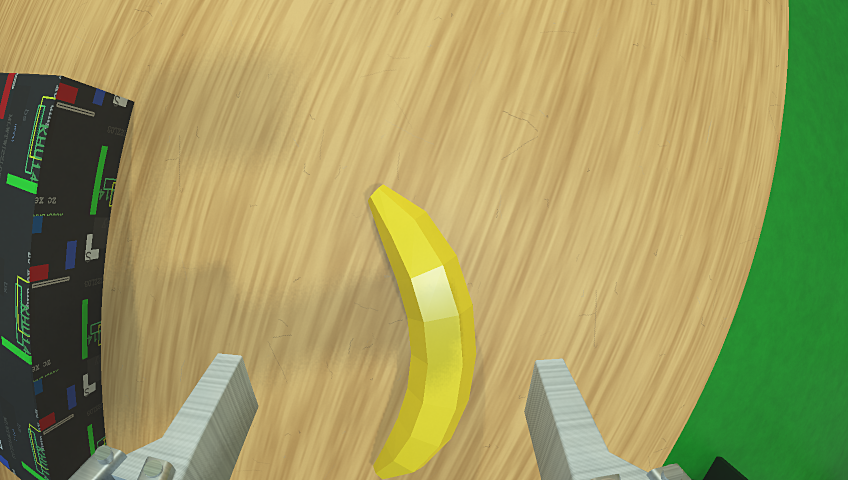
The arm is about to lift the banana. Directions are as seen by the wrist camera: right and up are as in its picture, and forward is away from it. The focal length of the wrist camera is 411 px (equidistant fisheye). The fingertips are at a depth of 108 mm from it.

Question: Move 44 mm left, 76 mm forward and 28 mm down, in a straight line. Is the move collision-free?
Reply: No.
